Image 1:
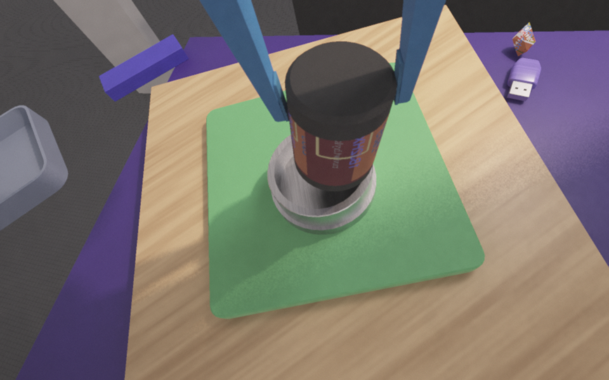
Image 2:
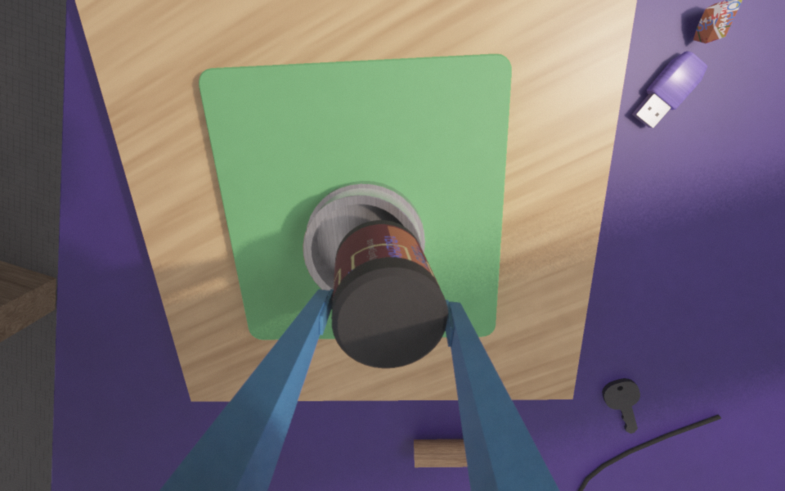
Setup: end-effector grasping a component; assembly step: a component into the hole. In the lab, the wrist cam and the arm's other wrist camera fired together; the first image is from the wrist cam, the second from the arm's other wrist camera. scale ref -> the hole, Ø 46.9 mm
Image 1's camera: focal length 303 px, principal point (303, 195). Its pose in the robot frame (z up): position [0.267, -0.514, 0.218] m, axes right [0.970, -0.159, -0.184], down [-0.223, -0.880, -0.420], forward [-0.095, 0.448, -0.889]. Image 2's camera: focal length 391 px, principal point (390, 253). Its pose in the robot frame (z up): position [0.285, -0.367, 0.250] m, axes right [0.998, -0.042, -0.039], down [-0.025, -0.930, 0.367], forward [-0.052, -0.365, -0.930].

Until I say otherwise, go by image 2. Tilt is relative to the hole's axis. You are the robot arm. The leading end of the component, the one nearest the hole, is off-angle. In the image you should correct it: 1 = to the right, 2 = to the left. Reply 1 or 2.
1
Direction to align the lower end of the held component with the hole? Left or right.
Left
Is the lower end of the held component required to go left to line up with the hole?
Yes
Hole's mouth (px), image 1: (318, 166)
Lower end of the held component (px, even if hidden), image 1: (333, 158)
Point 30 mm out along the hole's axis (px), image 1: (308, 131)
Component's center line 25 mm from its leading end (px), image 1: (336, 126)
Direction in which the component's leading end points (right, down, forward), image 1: [0.04, 0.42, 0.90]
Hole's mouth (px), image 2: (362, 254)
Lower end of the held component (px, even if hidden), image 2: (379, 260)
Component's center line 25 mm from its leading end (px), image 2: (384, 286)
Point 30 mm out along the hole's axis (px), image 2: (353, 282)
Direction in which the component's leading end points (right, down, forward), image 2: [-0.10, -0.38, 0.92]
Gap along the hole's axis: 6 mm
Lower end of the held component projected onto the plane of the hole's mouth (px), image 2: (379, 255)
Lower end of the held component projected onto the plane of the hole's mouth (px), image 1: (334, 164)
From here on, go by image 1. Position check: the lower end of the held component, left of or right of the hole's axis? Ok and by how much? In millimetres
8 mm right
